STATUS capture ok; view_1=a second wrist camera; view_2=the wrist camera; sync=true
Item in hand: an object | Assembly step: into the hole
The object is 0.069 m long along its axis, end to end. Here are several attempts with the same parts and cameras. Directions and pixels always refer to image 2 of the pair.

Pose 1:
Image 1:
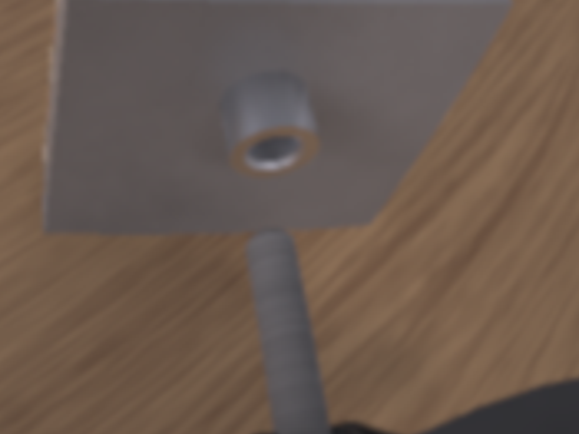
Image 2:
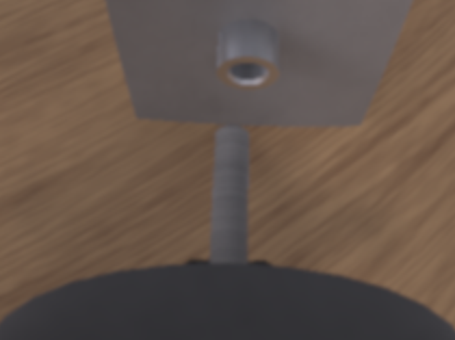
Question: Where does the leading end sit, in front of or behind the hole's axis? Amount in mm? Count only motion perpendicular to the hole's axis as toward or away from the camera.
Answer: Behind, 1.5 mm
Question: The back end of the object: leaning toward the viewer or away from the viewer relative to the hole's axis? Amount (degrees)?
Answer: Toward, 2°

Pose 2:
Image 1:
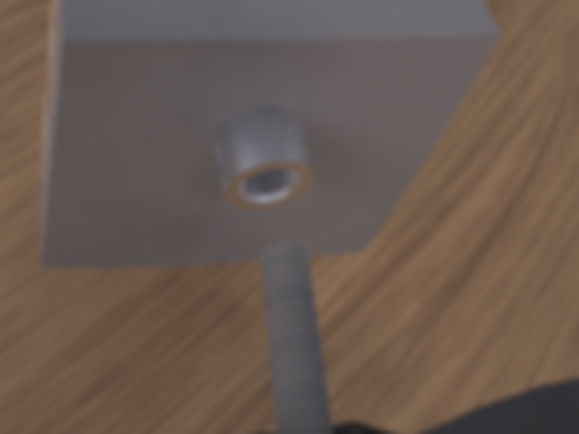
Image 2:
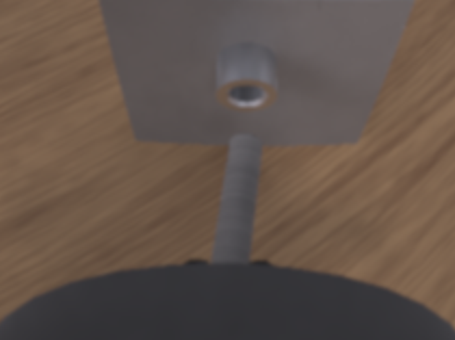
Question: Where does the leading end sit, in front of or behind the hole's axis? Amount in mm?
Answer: Behind, 0.1 mm
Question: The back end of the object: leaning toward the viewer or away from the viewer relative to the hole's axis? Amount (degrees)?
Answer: Toward, 7°

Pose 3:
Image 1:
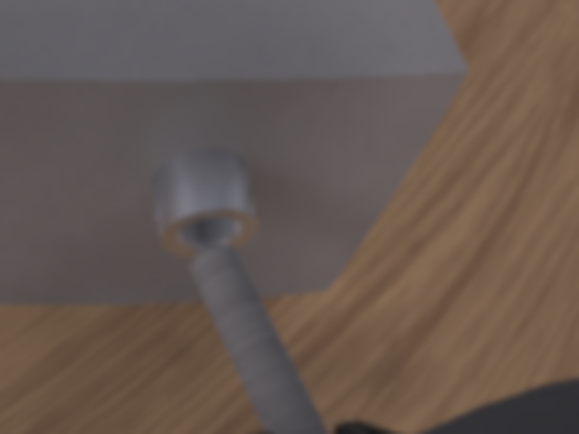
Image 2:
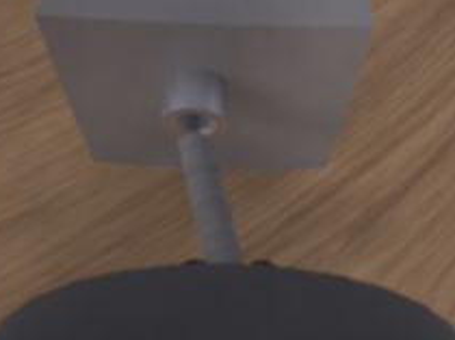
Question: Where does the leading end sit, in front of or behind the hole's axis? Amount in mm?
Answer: Behind, 1.7 mm
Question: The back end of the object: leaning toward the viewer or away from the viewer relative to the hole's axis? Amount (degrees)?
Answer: Toward, 6°

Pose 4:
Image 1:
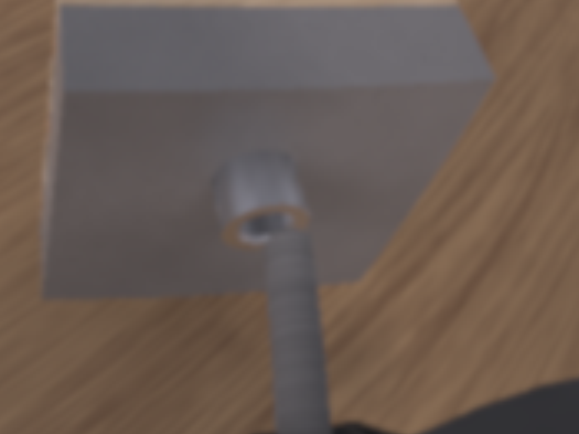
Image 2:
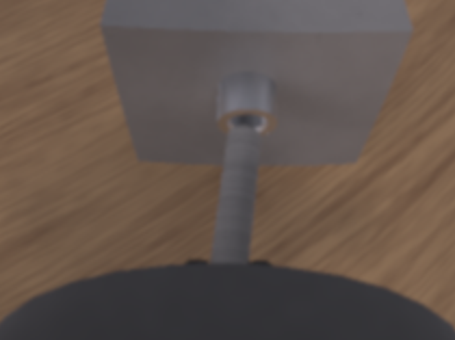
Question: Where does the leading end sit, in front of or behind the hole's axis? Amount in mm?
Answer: In front, 12.4 mm
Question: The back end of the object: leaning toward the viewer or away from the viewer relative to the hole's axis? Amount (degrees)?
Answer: 0°

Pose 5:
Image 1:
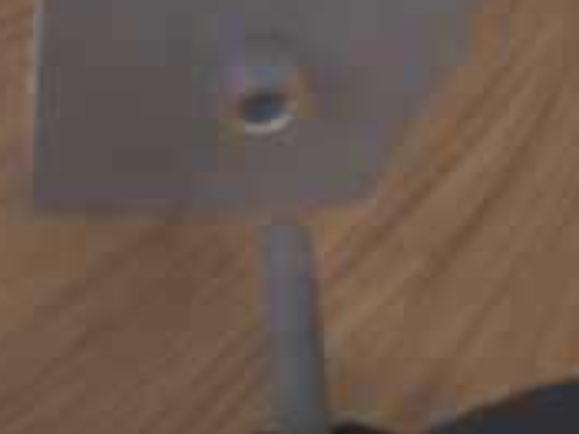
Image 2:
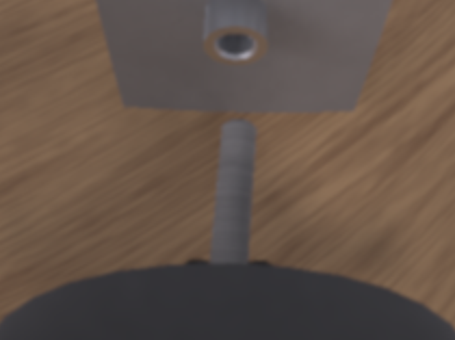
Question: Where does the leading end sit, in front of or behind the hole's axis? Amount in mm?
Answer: Behind, 6.3 mm
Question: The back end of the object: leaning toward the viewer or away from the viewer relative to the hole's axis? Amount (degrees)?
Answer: Away, 6°
